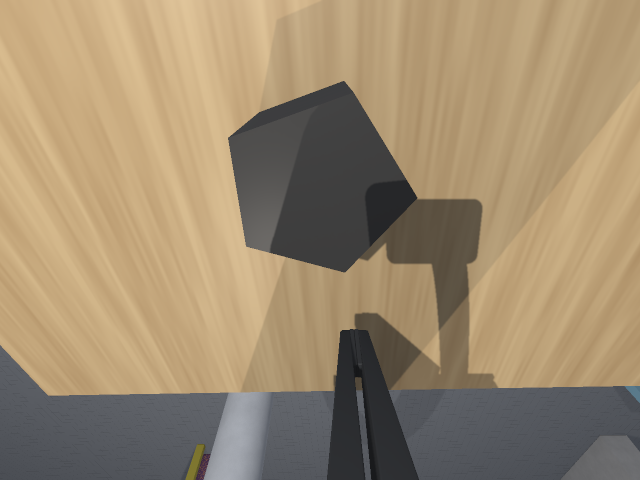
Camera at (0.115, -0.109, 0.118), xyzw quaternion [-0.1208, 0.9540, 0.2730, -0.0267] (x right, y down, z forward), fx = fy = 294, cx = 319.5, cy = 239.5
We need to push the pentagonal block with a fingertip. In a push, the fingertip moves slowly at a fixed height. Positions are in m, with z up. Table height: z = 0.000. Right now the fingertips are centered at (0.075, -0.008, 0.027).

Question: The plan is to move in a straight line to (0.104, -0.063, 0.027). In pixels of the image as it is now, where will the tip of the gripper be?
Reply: (322, 217)

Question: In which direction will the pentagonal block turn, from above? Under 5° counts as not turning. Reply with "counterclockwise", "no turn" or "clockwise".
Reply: no turn

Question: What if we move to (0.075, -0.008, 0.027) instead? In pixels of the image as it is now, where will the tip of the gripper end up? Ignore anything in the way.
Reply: (353, 335)
